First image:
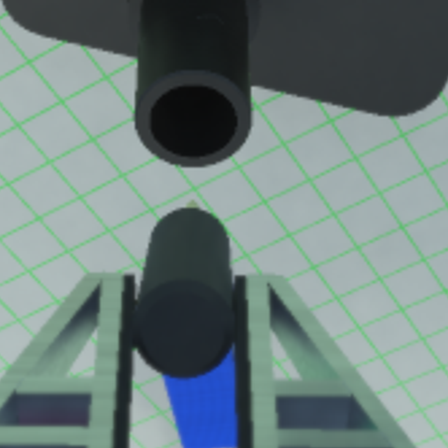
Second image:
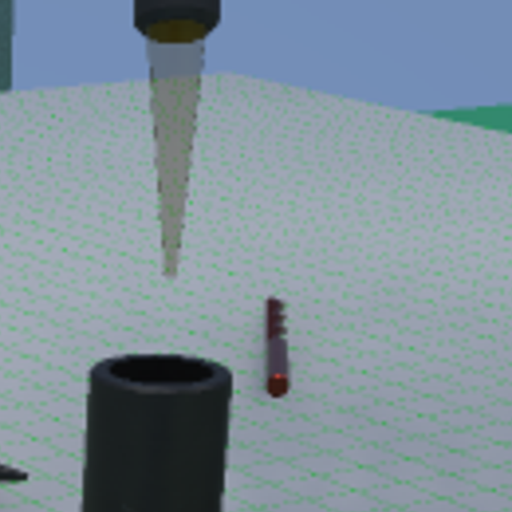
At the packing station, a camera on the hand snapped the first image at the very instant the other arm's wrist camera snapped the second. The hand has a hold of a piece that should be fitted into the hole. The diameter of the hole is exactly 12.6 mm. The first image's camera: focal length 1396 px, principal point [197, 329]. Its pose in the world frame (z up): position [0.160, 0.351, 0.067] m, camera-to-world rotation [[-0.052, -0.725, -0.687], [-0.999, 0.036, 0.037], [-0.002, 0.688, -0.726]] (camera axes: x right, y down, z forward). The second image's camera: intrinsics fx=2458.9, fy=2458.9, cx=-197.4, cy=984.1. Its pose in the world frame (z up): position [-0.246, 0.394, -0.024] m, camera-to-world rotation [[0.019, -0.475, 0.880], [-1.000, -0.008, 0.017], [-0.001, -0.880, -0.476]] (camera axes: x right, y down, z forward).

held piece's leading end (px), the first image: [192, 205]
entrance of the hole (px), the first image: [193, 121]
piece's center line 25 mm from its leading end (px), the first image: [189, 240]
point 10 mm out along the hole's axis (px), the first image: [192, 164]
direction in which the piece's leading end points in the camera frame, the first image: [0.01, -0.26, 0.97]
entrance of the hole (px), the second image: [160, 370]
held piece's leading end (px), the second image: [170, 276]
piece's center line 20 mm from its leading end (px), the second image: [174, 100]
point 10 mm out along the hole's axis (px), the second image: [166, 284]
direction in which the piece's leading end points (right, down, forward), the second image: [-0.02, 1.00, 0.00]
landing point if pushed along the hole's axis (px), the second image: [163, 382]
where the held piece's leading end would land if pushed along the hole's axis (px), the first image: [192, 152]

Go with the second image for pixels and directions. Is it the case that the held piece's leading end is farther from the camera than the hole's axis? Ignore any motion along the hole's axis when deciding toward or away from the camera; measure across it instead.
no

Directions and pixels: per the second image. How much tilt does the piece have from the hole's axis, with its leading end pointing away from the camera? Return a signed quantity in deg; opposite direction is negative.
-28

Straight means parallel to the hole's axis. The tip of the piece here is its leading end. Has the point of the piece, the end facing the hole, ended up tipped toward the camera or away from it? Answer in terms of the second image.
Toward the camera

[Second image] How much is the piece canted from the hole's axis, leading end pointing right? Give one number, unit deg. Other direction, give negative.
2

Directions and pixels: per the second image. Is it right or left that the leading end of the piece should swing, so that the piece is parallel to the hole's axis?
left
